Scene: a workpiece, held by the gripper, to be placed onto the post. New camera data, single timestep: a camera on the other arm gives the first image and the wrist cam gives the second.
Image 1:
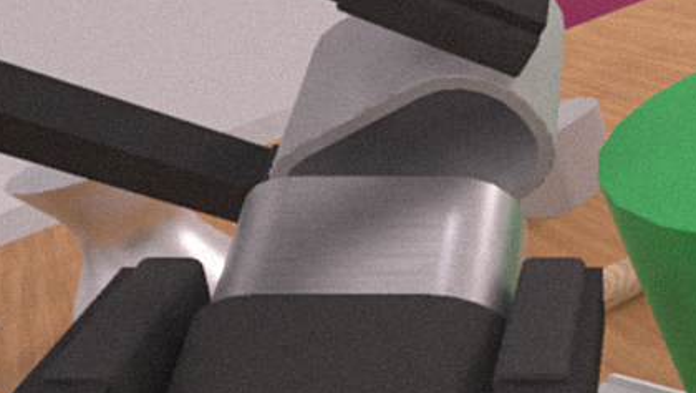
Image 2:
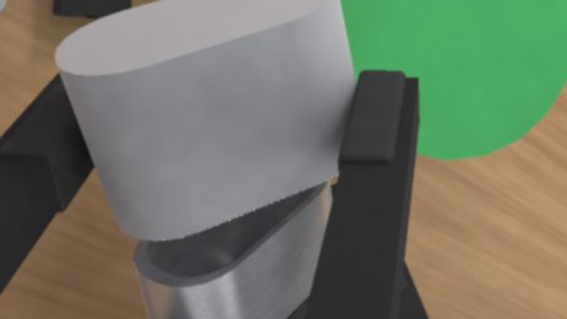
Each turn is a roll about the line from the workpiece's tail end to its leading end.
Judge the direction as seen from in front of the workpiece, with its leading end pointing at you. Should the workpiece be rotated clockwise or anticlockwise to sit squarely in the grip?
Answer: Anticlockwise

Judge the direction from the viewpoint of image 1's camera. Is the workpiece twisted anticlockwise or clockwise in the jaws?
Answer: Clockwise

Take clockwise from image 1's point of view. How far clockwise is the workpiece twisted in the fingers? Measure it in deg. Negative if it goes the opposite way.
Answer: 30

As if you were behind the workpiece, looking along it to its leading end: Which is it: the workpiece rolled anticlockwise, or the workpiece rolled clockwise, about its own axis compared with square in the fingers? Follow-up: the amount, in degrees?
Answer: Anticlockwise, 30°
